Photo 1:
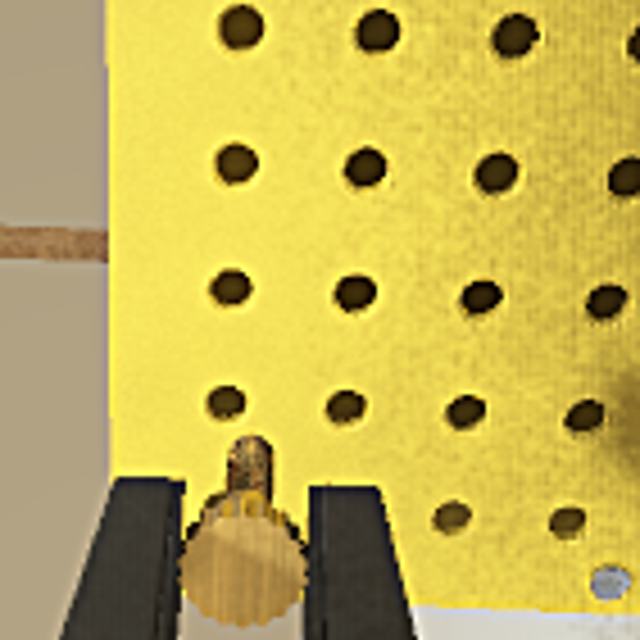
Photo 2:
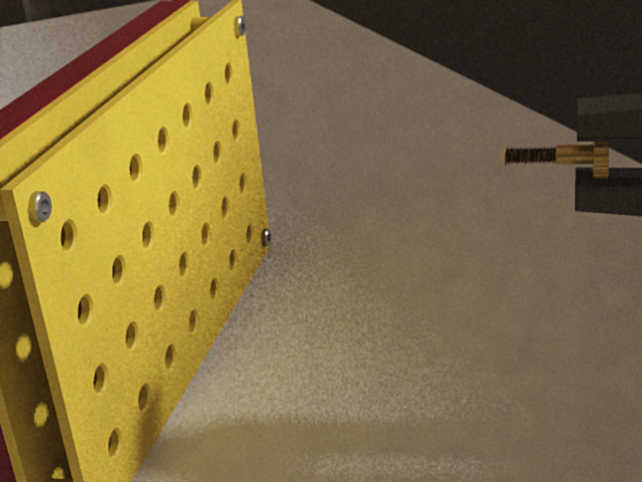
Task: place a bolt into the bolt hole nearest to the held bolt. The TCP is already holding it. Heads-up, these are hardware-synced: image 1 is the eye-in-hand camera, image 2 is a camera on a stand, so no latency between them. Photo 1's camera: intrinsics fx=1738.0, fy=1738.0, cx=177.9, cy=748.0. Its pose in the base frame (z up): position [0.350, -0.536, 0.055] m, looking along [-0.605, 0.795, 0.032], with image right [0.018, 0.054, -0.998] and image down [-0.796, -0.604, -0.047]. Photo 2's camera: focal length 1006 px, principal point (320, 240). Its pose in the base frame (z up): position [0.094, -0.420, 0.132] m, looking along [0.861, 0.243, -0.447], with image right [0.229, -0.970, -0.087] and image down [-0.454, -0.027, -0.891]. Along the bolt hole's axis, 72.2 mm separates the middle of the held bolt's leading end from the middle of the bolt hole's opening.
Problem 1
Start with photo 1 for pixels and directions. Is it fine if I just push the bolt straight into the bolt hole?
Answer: No. Tilt the bolt's tail end 2.0 degrees further from the camera, pivoting on its leading end. Move the bolt 3.2 mm to the left and 0.6 mm further from the camera. Then slide it straight in.
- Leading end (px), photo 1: (251, 454)
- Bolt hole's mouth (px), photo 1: (237, 166)
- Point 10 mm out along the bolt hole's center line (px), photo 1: (234, 197)
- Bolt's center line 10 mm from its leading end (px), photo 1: (247, 510)
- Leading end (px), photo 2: (504, 155)
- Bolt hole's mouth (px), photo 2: (163, 140)
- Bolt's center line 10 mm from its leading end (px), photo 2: (555, 154)
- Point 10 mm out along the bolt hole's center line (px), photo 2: (207, 141)
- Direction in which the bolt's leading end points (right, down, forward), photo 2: [-0.98, 0.00, 0.22]
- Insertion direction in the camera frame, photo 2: [-0.97, -0.03, 0.24]
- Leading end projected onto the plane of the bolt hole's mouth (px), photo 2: (166, 153)
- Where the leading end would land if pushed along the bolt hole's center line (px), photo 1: (264, 162)
